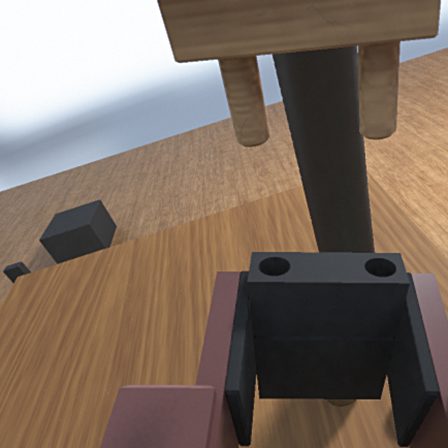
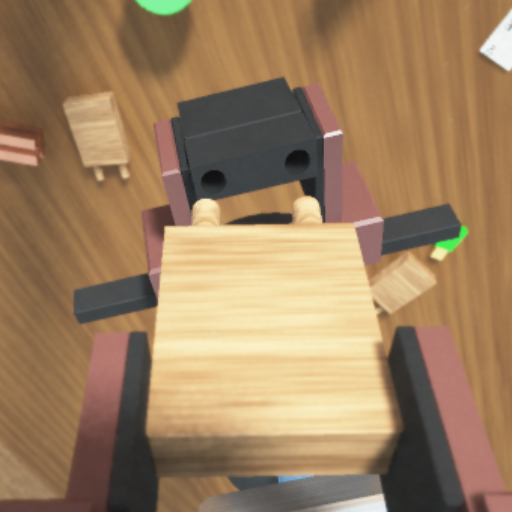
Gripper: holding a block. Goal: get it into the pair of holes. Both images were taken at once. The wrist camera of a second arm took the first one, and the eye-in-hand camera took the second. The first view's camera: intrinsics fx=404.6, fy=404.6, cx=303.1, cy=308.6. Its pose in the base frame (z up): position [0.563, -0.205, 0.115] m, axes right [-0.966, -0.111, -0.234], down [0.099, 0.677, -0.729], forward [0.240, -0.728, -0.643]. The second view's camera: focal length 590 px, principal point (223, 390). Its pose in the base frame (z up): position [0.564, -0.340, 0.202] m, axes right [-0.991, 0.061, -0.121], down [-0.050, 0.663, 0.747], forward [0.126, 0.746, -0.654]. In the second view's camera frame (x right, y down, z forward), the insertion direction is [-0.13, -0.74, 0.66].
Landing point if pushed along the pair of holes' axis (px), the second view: (239, 156)
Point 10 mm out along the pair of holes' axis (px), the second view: (262, 193)
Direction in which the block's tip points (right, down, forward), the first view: [0.12, 0.71, 0.70]
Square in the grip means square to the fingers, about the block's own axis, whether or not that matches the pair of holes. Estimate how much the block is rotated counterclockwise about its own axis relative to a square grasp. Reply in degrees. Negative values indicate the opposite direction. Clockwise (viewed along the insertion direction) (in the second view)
0
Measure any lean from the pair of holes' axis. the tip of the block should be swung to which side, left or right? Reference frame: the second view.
left
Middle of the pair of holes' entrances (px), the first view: (327, 266)
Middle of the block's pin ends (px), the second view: (255, 208)
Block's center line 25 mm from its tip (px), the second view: (261, 287)
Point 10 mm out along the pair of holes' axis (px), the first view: (330, 221)
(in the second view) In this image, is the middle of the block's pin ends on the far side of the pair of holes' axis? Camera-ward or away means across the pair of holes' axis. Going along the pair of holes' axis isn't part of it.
No
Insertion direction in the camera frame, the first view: [-0.02, 0.73, 0.68]
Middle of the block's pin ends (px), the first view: (314, 137)
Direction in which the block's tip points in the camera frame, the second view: [-0.01, -0.77, 0.63]
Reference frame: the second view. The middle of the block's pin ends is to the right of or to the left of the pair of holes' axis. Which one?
Left
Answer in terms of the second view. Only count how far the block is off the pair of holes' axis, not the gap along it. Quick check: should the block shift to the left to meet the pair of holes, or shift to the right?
It should shift to the right.
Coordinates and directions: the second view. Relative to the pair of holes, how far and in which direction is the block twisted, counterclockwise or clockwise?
It's twisted 9° clockwise.
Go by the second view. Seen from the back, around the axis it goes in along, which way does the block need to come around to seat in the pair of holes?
Counterclockwise
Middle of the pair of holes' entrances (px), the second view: (255, 172)
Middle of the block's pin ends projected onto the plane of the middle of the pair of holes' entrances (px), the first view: (310, 252)
